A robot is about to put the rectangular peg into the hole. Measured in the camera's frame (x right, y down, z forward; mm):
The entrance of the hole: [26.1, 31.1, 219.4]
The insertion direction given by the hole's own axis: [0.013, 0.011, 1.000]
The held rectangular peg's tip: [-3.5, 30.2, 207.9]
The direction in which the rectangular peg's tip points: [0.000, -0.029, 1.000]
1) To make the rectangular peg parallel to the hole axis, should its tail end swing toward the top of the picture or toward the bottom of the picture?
Up
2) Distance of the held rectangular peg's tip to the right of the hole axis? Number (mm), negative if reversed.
-29.4
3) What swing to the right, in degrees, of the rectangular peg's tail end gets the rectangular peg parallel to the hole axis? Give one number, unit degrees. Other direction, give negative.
-0.8
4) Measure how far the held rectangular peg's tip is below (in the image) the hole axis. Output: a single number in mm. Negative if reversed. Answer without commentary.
-0.8
